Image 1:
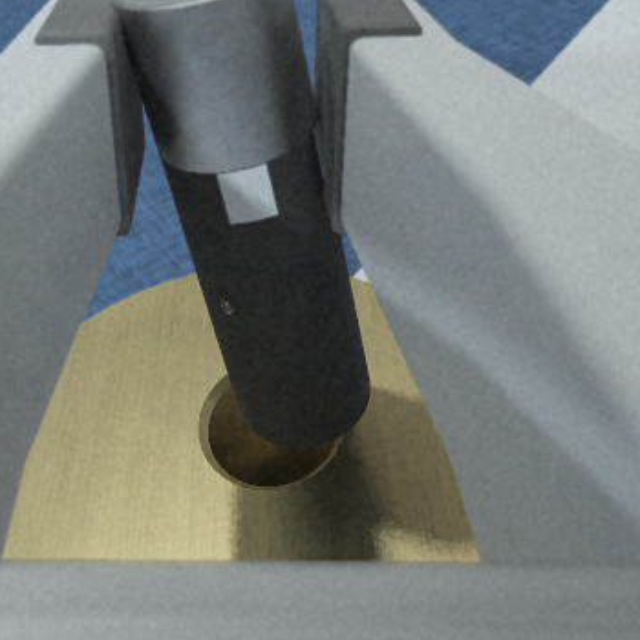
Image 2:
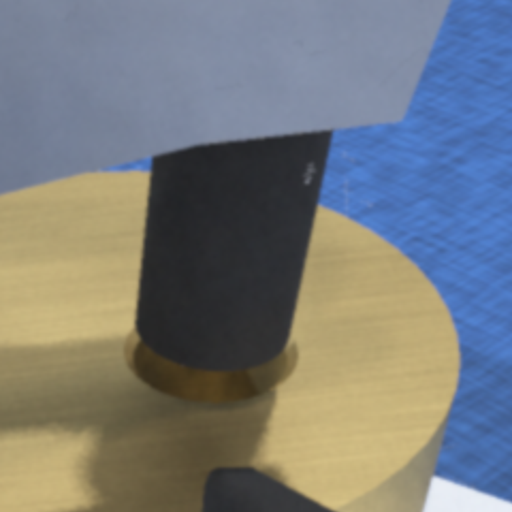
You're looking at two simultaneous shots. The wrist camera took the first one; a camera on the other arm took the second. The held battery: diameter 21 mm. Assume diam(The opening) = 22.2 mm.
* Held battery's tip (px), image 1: (303, 390)
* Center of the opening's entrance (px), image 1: (270, 417)
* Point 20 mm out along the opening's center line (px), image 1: (245, 335)
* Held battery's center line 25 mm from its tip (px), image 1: (271, 267)
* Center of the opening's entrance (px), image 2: (210, 350)
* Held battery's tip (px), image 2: (211, 328)
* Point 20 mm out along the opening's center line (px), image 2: (220, 227)
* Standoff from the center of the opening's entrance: 9 mm
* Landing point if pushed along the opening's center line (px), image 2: (207, 379)
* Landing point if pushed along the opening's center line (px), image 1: (312, 425)
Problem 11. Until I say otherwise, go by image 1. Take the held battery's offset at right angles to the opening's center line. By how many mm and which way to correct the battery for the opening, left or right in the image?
6 mm left
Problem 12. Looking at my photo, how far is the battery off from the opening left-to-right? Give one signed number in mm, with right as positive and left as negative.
+6 mm
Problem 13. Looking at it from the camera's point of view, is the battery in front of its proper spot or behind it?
front
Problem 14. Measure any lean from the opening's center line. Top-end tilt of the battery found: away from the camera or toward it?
The top end is tilted 3° away from the camera.
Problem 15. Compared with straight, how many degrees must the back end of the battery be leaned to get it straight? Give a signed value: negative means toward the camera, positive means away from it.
-3°
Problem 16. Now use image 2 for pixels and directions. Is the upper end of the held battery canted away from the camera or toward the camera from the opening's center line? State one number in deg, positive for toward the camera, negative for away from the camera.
-1
